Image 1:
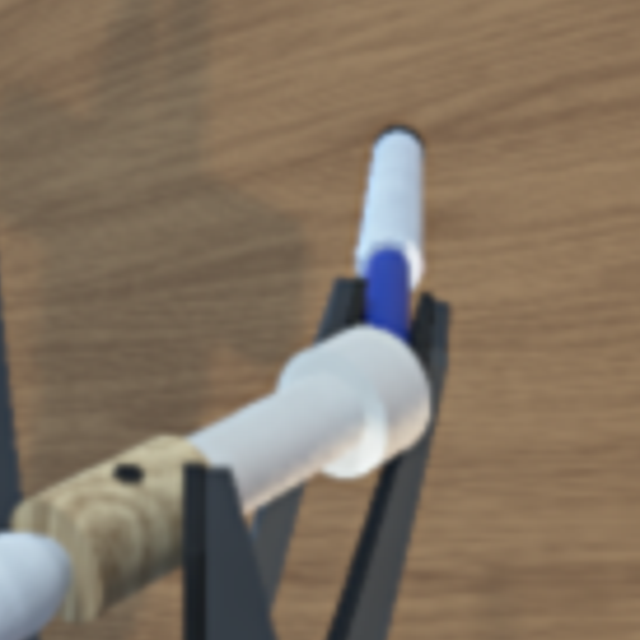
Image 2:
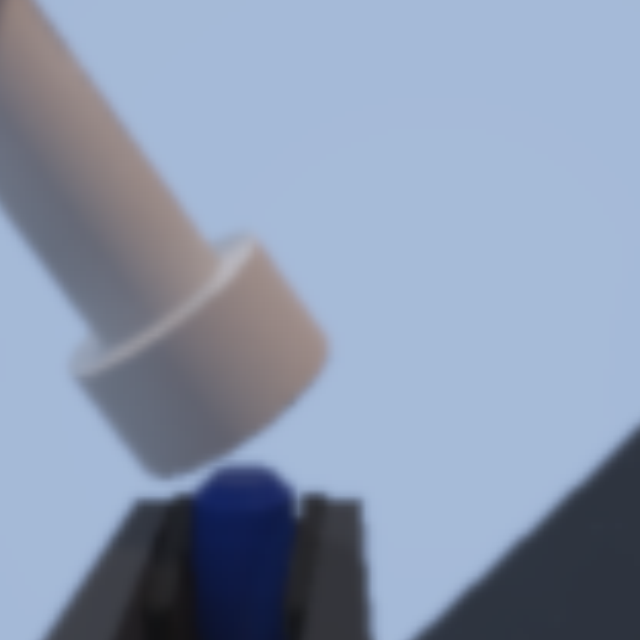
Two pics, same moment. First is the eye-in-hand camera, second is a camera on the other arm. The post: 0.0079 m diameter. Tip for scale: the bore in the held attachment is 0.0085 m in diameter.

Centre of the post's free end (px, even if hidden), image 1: (378, 384)
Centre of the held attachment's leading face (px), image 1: (376, 388)
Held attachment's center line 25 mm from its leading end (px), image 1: (253, 455)
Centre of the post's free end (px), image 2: (242, 474)
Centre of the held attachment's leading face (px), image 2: (238, 406)
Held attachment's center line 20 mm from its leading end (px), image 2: (82, 194)
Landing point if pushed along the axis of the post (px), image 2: (240, 468)
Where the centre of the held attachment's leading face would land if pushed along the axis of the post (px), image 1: (378, 374)
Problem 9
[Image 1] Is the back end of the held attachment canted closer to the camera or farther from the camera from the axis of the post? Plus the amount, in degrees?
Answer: 2 degrees farther
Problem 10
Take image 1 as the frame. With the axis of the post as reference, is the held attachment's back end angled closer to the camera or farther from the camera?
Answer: Farther
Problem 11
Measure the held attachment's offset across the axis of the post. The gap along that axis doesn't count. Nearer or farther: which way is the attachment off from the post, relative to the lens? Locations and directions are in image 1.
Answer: Nearer
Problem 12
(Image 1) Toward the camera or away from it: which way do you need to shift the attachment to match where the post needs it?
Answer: Away
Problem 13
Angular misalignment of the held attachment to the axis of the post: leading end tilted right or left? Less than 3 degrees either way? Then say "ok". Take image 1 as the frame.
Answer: Right
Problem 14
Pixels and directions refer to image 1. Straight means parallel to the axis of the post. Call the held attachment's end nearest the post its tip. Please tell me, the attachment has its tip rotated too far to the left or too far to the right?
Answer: Too far to the right.
